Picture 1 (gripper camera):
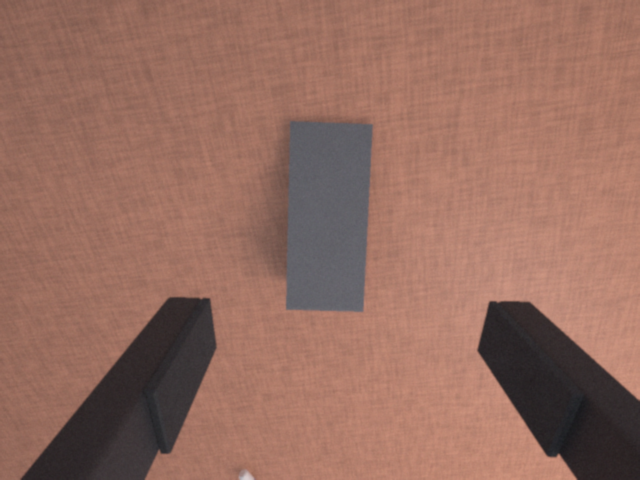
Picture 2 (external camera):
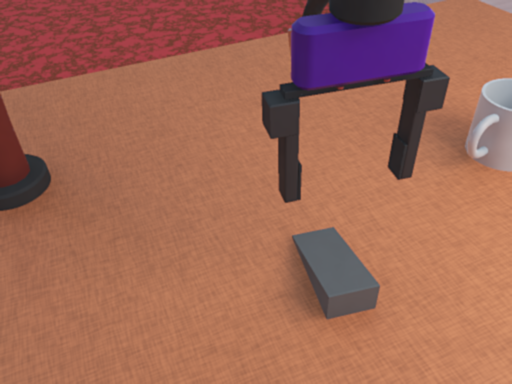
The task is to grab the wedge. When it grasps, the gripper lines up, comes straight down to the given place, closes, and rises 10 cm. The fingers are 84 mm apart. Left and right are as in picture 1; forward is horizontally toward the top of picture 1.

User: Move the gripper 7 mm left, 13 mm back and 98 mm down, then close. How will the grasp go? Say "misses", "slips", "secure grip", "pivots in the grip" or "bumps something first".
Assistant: secure grip

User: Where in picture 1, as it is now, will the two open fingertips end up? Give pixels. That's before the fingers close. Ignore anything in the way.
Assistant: [254, 242] and [390, 244]

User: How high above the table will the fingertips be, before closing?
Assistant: 13 mm

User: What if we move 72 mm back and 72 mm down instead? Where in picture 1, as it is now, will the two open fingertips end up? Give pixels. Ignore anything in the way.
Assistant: [265, 348] and [403, 350]

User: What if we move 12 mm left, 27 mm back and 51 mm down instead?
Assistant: [227, 304] and [397, 306]

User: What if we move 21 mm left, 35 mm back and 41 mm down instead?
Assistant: [205, 332] and [383, 334]

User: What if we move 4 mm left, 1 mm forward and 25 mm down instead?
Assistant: [222, 280] and [440, 283]

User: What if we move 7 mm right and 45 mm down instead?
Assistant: [260, 260] and [449, 262]

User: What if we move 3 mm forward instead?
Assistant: [213, 316] and [483, 319]

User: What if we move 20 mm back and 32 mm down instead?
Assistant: [242, 315] and [438, 318]

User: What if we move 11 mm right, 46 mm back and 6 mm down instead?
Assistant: [261, 412] and [479, 414]
